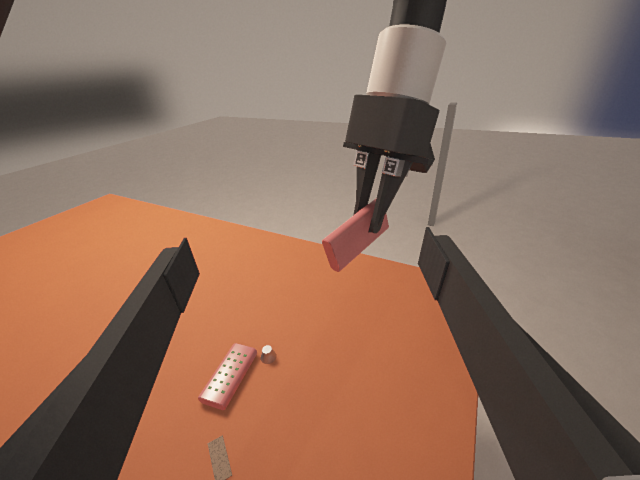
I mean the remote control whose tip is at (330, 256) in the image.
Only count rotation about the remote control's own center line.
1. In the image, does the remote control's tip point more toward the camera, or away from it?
toward

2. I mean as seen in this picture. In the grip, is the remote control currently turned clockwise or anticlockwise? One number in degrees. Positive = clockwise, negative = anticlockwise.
-11

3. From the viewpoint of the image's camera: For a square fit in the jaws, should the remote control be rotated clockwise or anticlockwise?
clockwise

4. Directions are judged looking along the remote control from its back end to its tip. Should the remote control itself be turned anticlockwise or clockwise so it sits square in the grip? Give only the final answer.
anticlockwise
